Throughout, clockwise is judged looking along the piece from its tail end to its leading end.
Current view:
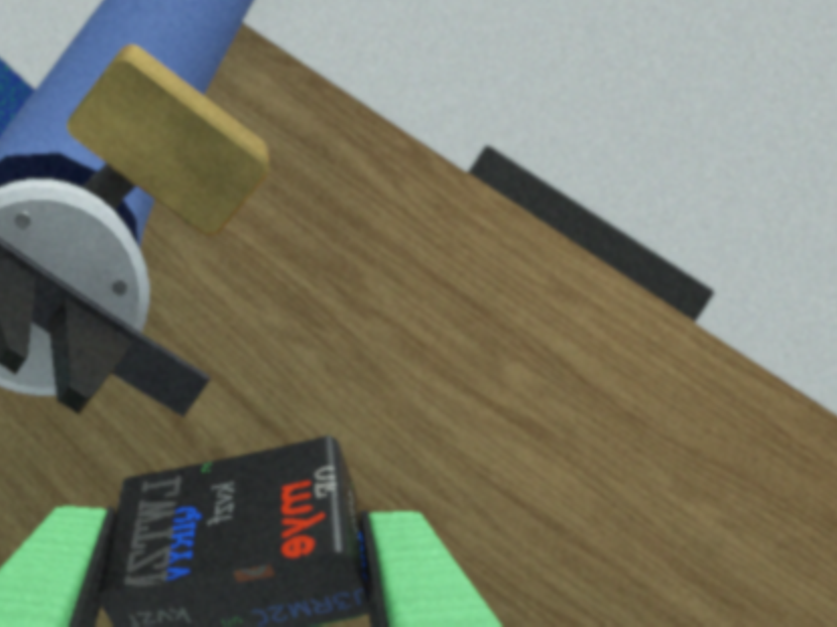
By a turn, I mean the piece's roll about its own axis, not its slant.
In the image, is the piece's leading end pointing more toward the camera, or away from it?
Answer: Away

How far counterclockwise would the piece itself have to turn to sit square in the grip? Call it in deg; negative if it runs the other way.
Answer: -17
